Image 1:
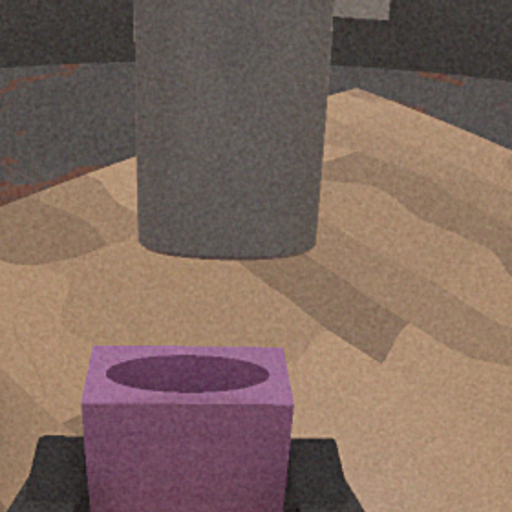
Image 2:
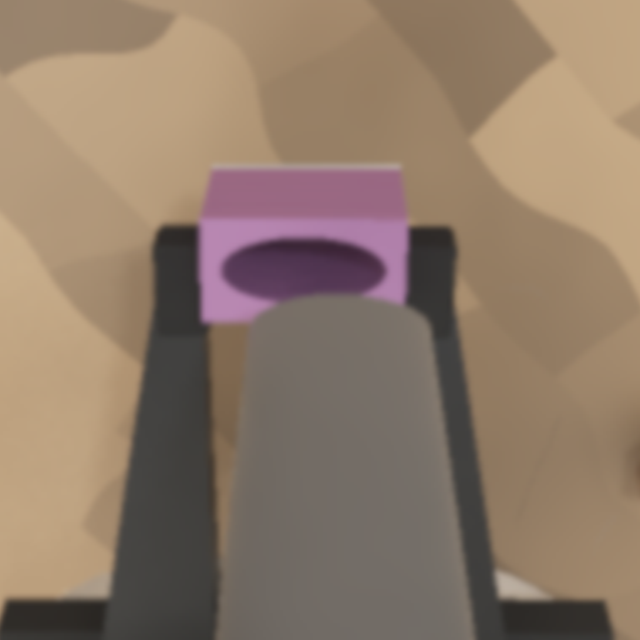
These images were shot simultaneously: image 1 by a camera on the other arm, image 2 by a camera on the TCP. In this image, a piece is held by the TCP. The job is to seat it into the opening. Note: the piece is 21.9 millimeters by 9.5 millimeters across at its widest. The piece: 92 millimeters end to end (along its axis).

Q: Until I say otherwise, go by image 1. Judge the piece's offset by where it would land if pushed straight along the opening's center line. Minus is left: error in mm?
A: 5 mm
